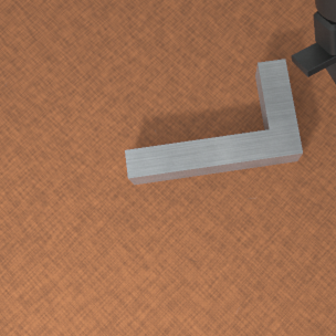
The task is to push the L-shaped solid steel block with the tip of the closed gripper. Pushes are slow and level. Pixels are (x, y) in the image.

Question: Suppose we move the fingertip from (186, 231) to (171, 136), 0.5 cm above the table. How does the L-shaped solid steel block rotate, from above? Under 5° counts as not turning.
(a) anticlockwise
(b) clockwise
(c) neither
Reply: b
